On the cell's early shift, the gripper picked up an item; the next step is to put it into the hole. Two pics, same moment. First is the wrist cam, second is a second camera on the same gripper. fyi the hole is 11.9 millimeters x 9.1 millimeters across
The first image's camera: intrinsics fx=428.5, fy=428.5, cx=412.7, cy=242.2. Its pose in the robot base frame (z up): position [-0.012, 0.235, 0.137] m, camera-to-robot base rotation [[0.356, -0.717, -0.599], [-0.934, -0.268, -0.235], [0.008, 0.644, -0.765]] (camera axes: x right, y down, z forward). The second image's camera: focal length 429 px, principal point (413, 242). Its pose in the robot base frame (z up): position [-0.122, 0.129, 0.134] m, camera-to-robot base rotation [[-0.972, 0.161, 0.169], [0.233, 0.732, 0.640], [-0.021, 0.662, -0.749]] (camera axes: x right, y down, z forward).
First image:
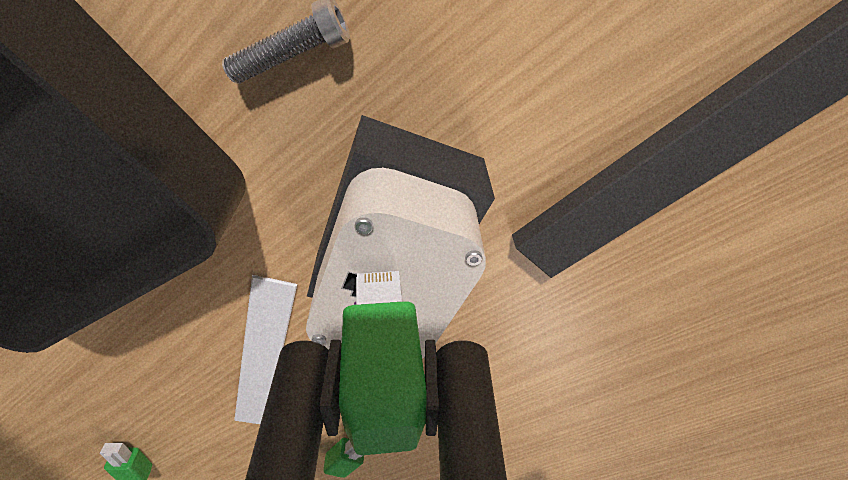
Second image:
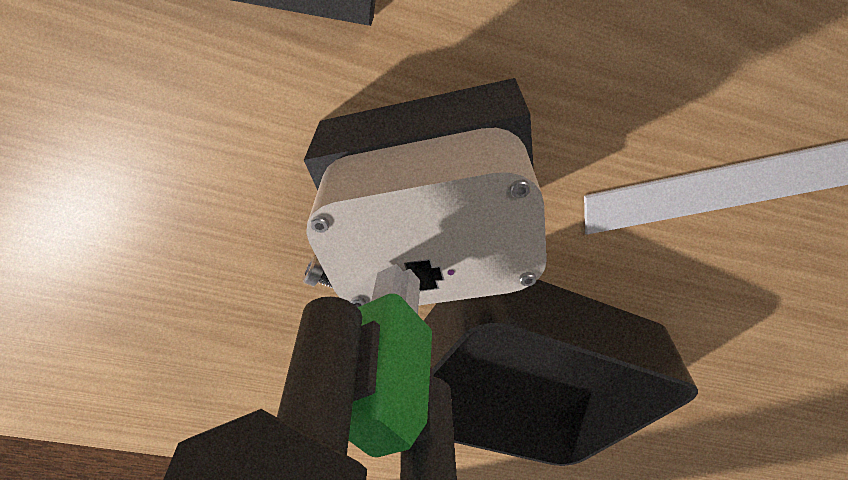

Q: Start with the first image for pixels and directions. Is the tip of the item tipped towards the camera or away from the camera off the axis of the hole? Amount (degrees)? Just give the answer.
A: 1° away
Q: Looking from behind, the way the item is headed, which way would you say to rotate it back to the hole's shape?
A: Clockwise.
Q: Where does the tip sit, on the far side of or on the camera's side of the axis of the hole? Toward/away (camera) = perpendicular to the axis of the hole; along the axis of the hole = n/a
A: camera's side
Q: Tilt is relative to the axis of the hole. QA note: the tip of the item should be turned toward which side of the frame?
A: Right
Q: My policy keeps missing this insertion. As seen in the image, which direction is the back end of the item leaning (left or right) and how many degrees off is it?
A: Right, 5 degrees
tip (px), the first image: (378, 280)
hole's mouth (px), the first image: (365, 285)
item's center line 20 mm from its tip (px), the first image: (381, 337)
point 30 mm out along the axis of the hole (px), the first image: (355, 375)
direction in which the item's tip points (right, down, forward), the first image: [-0.09, -0.63, 0.77]
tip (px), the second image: (399, 281)
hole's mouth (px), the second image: (422, 276)
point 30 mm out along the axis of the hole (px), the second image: (421, 367)
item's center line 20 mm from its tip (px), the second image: (390, 336)
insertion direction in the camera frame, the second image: [0.02, -0.66, 0.75]
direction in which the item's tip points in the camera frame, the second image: [0.08, -0.61, 0.79]
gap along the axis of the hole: 3 mm
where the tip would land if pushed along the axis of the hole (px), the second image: (399, 274)
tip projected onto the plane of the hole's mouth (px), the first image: (379, 273)
